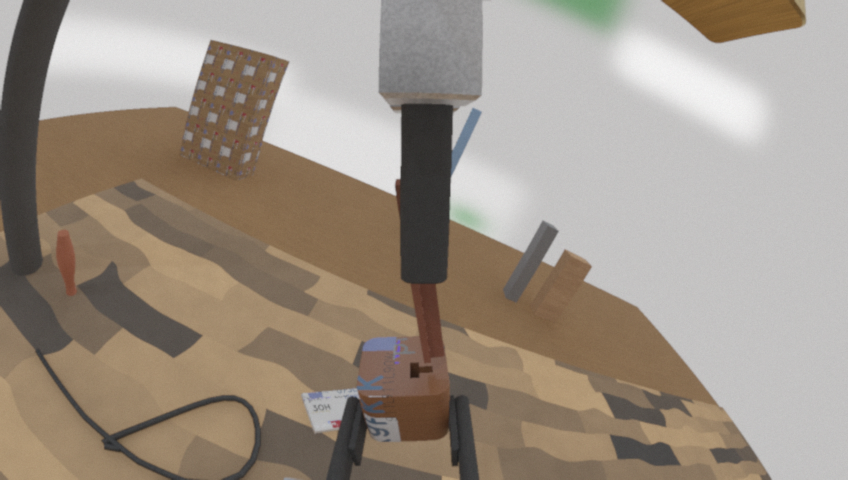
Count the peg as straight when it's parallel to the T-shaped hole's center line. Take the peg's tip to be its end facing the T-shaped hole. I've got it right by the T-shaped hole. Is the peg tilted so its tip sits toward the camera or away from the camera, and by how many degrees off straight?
Tip away from the camera, 2°
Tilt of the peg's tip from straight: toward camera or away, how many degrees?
Away, 2°
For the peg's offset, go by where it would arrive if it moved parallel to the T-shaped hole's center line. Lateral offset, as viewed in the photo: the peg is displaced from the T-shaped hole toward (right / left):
Right
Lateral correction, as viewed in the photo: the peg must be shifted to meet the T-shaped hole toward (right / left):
Left
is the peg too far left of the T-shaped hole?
no
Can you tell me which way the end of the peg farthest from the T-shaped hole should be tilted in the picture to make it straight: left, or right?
Right
